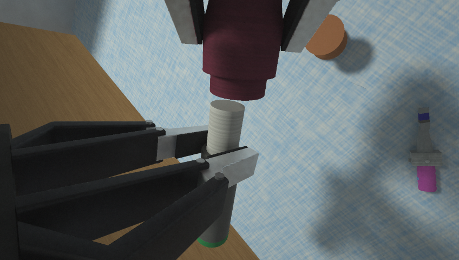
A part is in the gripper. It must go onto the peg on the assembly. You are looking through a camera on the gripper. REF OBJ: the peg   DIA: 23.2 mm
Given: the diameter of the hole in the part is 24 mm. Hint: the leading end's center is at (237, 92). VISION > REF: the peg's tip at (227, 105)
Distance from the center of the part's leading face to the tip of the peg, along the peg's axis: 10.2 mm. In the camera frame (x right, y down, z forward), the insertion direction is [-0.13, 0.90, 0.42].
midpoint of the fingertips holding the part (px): (242, 34)
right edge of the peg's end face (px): (244, 107)

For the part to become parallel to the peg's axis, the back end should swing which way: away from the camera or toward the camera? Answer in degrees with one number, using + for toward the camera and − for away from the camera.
-0.3
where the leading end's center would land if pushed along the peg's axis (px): (235, 107)

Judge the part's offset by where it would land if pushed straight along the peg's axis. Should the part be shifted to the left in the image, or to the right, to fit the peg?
It should be shifted to the left.

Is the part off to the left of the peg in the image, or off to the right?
It's off to the right.

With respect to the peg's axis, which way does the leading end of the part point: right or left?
right

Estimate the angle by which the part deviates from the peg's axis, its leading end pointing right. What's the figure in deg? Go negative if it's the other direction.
+2.9
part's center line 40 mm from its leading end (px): (243, 21)
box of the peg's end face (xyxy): [210, 99, 244, 111]
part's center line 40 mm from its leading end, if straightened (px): (247, 22)
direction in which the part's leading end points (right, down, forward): [-0.08, 0.90, 0.43]
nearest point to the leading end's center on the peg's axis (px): (229, 90)
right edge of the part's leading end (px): (264, 94)
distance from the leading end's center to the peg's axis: 5 mm
